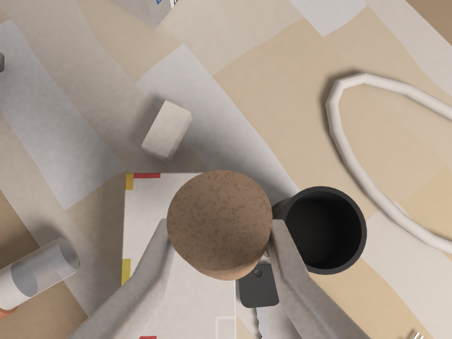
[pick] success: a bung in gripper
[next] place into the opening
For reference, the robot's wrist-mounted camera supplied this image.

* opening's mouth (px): (323, 229)
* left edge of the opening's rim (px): (284, 229)
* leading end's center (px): (227, 246)
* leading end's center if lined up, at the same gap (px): (327, 228)

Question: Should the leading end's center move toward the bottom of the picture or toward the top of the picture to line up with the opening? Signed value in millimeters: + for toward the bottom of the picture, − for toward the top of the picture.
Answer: -5.9

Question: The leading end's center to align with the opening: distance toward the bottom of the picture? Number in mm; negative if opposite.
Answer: -5.9
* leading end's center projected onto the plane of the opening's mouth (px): (227, 246)
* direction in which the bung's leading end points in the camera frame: [0.08, 0.46, 0.88]
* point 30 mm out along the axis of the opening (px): (353, 224)

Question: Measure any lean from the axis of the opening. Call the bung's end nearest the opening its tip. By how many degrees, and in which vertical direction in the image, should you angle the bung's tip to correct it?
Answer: 16° up

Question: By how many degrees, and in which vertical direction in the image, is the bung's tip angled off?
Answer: 16° down
